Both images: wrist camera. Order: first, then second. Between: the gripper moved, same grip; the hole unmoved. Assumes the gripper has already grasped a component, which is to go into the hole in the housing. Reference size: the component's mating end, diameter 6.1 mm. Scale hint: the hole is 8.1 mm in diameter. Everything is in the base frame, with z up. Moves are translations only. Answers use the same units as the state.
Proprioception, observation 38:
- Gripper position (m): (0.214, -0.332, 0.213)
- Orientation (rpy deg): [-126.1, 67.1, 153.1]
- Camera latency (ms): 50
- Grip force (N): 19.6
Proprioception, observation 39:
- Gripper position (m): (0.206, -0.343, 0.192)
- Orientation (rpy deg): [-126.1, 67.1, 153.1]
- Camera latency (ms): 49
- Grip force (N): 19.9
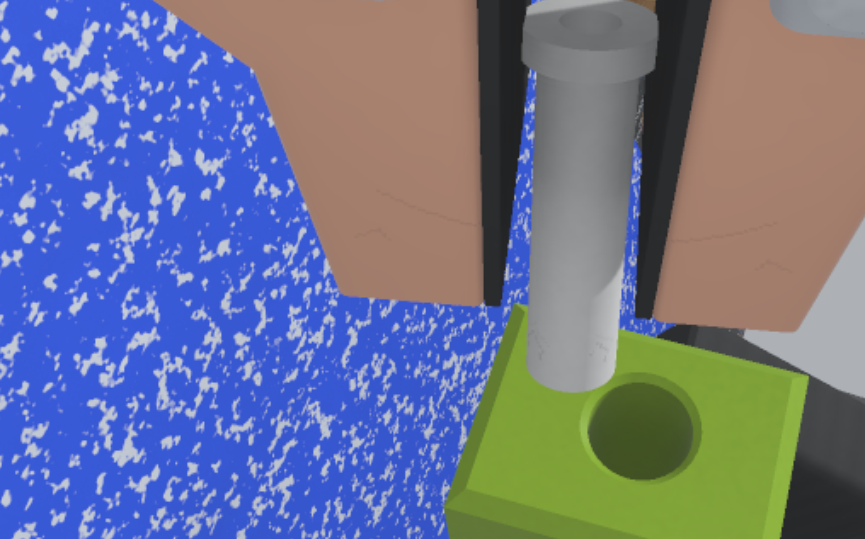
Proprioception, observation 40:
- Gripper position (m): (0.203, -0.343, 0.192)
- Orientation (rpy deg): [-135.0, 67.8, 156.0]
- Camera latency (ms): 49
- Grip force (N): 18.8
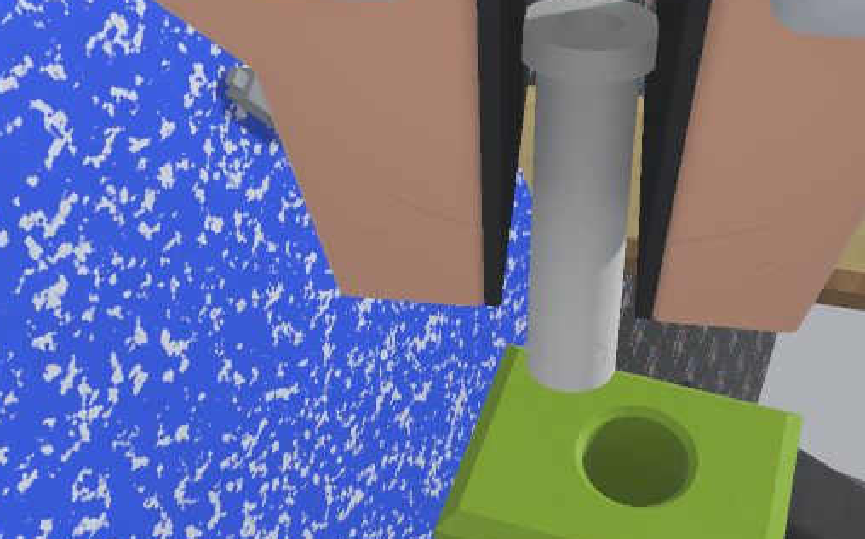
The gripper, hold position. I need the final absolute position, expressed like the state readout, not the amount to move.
(0.203, -0.343, 0.192)
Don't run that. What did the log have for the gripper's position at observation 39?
(0.206, -0.343, 0.192)
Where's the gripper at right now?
(0.203, -0.343, 0.192)
